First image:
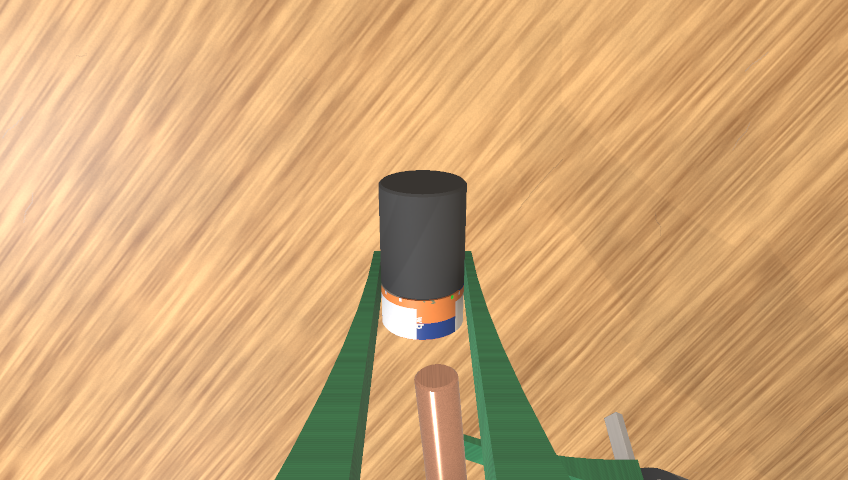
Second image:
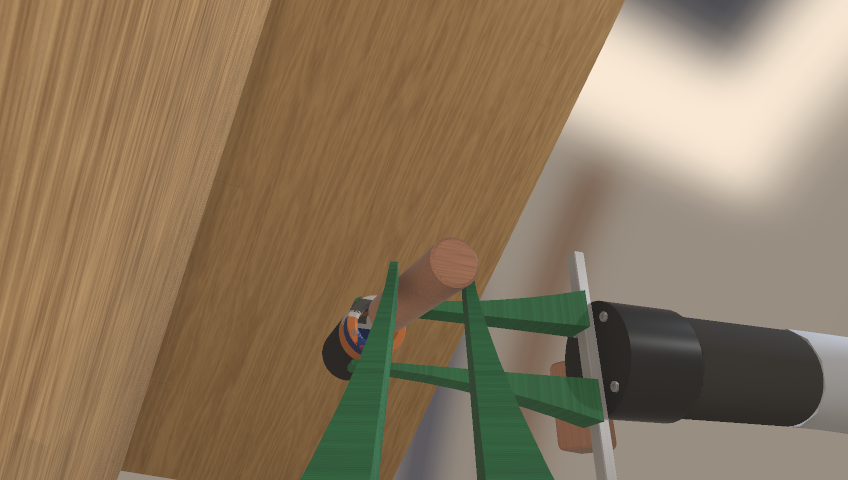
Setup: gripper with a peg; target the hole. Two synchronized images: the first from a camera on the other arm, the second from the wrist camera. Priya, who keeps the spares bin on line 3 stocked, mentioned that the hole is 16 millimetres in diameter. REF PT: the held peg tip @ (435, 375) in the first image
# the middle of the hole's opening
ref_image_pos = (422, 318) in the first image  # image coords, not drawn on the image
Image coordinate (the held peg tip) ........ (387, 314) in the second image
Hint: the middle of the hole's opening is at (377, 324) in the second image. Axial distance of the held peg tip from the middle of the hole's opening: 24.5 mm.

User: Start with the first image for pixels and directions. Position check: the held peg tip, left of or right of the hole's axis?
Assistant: right
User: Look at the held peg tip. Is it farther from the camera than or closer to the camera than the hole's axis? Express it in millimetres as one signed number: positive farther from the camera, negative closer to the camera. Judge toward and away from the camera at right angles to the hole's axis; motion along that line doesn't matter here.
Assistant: 3.8
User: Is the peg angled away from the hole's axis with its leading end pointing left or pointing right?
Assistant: left
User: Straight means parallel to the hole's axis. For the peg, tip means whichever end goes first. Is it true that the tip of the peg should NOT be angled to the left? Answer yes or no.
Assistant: yes
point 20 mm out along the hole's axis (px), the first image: (422, 371)
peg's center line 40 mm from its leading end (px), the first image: (445, 465)
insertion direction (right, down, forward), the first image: [0.00, -0.93, -0.37]
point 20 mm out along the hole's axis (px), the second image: (392, 308)
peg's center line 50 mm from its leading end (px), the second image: (438, 274)
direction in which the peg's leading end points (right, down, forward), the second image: [-0.37, 0.36, 0.86]
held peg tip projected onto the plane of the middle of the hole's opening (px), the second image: (368, 333)
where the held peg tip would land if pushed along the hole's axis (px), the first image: (436, 313)
